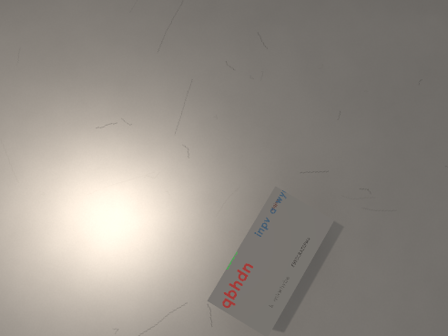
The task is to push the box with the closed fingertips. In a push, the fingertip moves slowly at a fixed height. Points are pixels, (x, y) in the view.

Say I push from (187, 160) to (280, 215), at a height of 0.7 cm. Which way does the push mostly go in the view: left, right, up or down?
right

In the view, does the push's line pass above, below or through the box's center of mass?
Above it

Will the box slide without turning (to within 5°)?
No
